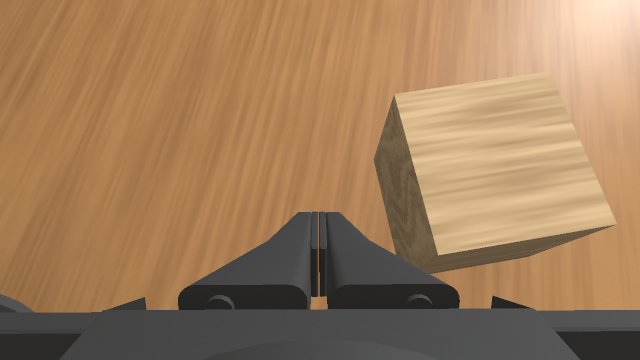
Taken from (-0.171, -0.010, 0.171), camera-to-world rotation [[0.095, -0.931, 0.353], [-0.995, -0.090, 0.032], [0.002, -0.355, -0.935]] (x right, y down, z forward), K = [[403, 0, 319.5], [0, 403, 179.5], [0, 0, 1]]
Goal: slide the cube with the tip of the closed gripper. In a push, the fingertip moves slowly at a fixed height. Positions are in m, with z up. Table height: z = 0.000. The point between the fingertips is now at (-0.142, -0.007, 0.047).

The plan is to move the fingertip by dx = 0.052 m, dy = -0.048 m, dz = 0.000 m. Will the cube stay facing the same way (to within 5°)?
No

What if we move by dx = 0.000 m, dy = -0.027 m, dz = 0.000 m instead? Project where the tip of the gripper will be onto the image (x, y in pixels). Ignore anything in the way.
(406, 240)

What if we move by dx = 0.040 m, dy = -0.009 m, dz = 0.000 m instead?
(355, 123)

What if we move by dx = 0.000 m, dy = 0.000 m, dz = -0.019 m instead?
(318, 244)

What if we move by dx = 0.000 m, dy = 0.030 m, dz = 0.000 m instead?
(224, 223)
